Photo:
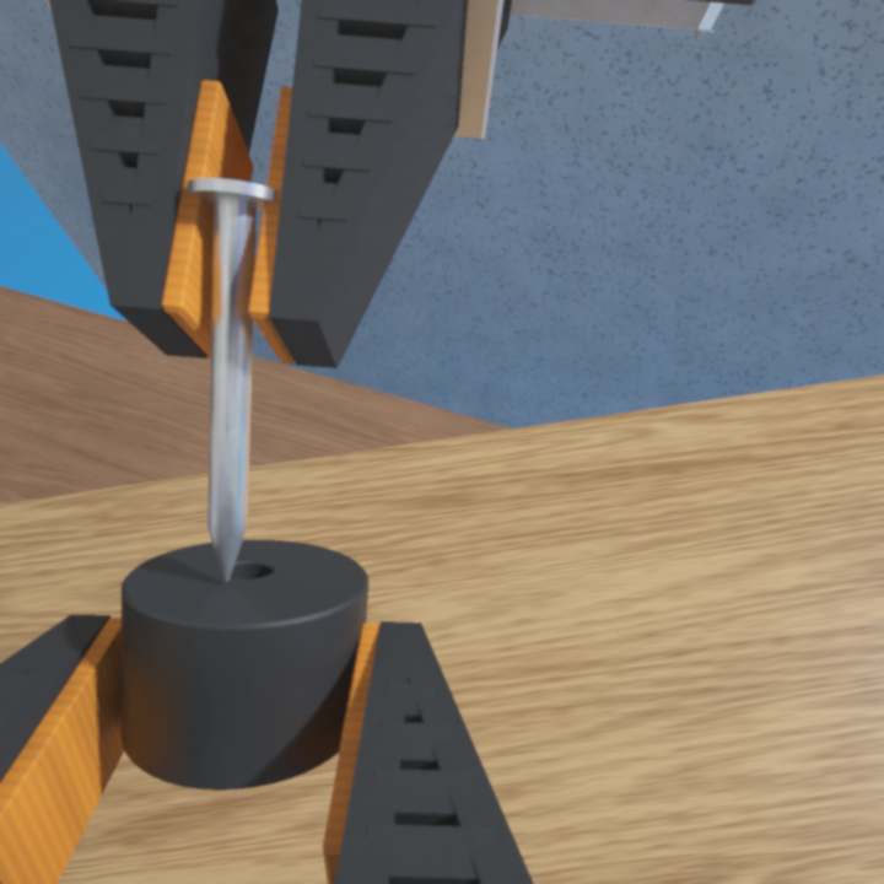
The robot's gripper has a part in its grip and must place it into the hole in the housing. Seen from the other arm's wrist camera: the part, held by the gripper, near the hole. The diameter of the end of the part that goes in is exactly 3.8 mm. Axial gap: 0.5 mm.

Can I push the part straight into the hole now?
Not yet. Shift the part 2 mm right and 4 mm farther from the camera. Then push it straight in.
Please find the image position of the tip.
(226, 580)
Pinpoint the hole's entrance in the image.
(247, 569)
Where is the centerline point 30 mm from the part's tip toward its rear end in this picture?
(233, 277)
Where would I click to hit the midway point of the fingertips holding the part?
(234, 340)
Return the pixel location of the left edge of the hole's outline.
(222, 570)
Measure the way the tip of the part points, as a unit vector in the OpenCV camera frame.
[-0.07, 0.99, 0.15]
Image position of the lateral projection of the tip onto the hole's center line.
(248, 565)
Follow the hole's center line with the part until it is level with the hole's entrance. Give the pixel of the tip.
(225, 585)
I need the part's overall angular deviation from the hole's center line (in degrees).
0°
